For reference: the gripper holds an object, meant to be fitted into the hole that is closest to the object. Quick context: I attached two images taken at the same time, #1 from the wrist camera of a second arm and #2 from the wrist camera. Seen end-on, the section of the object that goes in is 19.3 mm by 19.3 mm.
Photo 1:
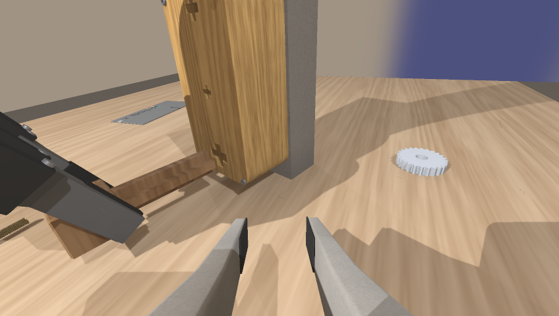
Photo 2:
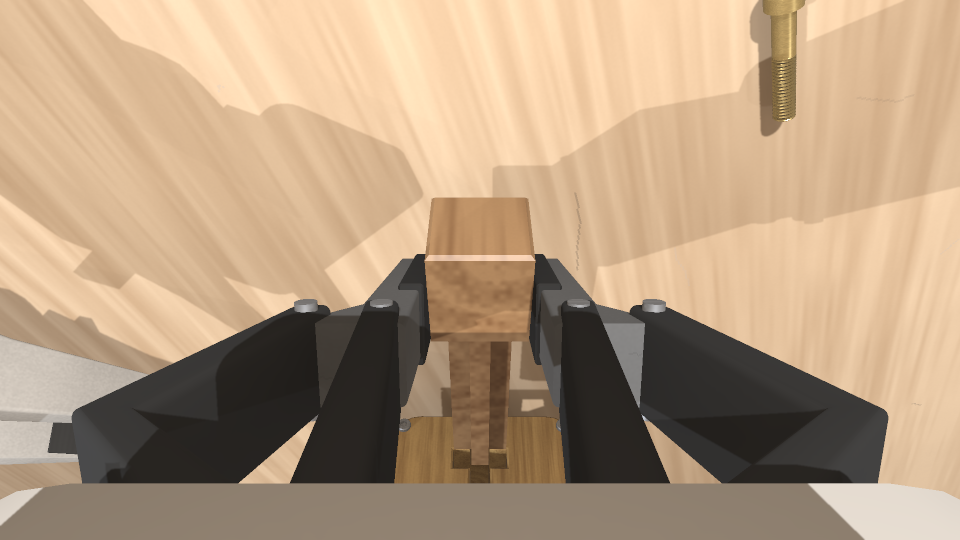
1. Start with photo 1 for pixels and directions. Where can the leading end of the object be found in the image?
[208, 160]
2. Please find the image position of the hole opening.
[218, 155]
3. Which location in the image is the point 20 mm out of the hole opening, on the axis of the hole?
[198, 164]
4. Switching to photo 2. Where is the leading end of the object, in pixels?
[479, 442]
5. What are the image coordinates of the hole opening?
[479, 458]
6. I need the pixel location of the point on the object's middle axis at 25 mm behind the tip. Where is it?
[479, 401]
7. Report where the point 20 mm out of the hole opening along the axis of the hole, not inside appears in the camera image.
[480, 428]
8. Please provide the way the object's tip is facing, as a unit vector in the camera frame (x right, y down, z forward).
[0.00, 0.76, 0.65]
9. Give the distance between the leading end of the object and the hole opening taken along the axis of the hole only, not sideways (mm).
10.0
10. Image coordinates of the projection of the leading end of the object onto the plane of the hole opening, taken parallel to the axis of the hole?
[479, 456]
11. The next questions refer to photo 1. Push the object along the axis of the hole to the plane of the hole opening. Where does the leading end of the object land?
[218, 156]
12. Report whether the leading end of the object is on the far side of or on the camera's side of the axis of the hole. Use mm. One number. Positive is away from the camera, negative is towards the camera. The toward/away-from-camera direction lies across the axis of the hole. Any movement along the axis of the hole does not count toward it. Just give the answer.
0.3
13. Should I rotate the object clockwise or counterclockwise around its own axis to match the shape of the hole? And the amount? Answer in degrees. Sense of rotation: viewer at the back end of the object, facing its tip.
0 degrees
